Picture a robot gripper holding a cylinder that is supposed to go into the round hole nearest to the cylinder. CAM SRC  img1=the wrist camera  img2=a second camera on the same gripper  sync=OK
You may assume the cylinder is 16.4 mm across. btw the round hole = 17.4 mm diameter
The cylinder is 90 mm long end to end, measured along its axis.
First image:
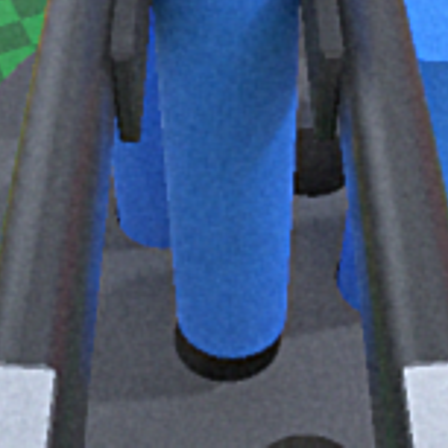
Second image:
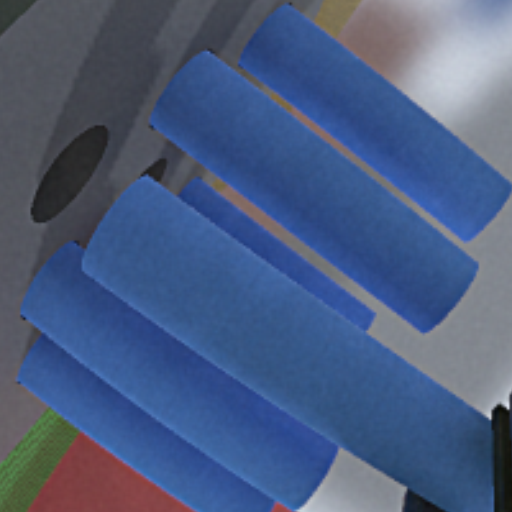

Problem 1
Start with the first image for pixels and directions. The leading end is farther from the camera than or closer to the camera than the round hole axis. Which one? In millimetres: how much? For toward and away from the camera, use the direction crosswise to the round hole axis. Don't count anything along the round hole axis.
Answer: 1.6 mm closer
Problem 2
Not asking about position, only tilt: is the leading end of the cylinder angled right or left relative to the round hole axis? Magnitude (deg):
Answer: 0°
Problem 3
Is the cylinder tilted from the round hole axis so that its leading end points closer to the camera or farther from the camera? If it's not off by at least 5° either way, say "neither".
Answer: neither
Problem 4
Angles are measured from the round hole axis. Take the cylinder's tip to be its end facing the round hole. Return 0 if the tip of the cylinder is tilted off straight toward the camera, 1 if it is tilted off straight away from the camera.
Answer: 0
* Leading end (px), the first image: (231, 313)
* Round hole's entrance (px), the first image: (227, 337)
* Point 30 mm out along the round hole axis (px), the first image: (226, 236)
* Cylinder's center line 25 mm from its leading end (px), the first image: (230, 215)
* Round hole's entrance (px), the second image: (70, 174)
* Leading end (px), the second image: (115, 223)
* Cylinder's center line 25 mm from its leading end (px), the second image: (252, 321)
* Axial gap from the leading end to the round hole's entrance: 10.9 mm
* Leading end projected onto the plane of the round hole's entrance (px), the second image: (62, 181)
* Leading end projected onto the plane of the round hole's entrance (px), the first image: (231, 345)
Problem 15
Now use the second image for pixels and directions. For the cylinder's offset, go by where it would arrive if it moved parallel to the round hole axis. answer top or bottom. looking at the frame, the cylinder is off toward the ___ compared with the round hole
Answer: bottom
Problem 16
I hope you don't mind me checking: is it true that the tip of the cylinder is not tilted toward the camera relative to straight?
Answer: No
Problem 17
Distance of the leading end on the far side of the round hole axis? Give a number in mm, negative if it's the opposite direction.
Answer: -1.0
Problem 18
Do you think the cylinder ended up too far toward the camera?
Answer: Yes
